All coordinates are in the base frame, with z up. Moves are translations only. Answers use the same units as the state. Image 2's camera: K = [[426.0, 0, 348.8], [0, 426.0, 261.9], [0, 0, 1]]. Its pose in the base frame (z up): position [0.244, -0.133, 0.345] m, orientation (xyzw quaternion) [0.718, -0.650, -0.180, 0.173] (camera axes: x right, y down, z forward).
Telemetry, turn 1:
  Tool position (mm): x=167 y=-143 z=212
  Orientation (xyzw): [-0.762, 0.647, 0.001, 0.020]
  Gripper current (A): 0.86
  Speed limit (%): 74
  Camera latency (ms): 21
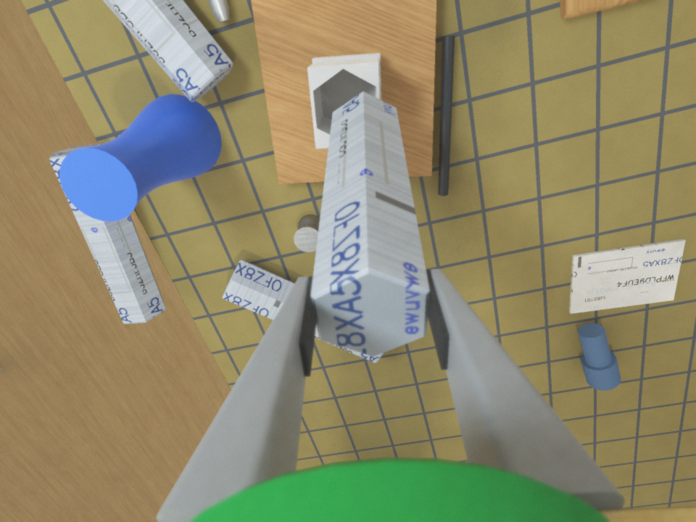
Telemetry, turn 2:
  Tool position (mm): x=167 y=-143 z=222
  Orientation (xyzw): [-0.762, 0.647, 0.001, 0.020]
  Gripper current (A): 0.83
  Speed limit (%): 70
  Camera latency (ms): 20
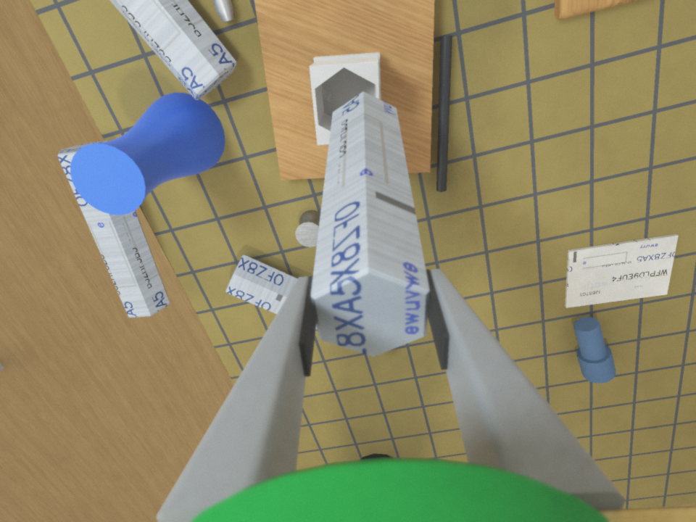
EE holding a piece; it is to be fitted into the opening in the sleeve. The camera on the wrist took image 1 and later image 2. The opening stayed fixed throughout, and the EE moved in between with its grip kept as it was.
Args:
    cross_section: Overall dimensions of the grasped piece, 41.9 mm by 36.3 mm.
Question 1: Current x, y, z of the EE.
x=167 y=-143 z=222

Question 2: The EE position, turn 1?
x=167 y=-143 z=212
